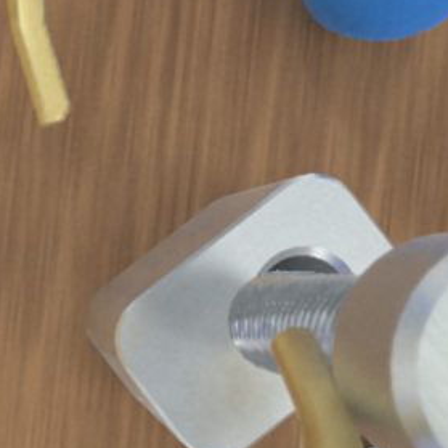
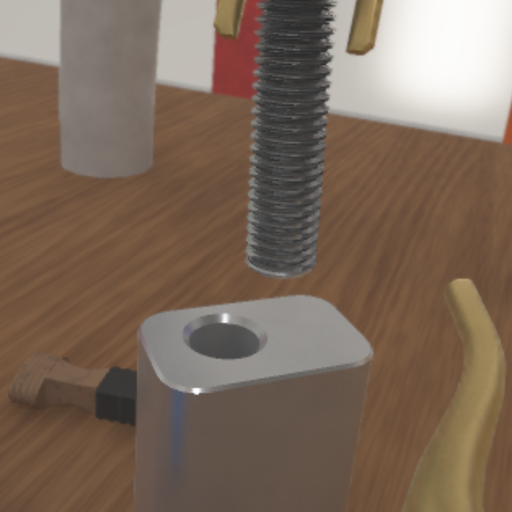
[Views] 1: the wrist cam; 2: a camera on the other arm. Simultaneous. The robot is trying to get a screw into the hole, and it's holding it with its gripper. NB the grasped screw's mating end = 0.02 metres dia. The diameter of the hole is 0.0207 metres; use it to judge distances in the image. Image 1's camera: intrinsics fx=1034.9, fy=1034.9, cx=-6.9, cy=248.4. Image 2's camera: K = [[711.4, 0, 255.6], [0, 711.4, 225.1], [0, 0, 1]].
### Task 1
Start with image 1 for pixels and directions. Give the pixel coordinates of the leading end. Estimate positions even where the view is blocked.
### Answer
(274, 320)

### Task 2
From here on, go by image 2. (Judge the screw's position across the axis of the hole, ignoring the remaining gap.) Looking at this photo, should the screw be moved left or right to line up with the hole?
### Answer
It should be moved left.

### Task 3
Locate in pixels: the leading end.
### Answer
(280, 263)

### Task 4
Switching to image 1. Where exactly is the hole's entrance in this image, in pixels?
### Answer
(305, 301)

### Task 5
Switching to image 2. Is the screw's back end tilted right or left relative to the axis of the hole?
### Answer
Left

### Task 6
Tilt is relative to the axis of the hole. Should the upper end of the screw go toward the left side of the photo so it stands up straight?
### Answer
No

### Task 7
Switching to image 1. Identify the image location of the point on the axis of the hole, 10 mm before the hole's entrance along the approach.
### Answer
(319, 303)

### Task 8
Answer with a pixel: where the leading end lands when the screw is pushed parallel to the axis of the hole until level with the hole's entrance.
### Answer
(244, 314)

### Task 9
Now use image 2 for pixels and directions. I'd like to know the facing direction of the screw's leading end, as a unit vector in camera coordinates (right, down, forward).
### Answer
[-0.05, 0.93, 0.38]

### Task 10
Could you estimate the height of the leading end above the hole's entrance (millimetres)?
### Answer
24.6 mm

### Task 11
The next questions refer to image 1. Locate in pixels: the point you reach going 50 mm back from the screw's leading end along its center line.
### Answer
(378, 340)

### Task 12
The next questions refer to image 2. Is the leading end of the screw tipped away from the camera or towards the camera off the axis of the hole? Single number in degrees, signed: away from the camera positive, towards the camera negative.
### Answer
-1

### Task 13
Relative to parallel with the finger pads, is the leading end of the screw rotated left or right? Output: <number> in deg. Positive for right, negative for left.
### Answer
2

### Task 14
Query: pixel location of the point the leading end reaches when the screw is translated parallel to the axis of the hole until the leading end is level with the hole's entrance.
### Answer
(272, 340)

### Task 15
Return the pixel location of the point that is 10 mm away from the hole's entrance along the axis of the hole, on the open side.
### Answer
(227, 305)

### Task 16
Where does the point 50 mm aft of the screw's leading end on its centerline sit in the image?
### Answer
(292, 81)

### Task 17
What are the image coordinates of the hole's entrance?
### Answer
(224, 335)

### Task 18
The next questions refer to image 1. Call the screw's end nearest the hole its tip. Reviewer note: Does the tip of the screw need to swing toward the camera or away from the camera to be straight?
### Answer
The tip needs to swing 2° away from the camera.

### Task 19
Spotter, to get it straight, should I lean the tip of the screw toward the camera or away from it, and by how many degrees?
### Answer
Away from the camera, 2°

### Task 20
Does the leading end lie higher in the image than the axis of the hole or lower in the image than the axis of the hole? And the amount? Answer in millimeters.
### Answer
Lower, 5.0 mm
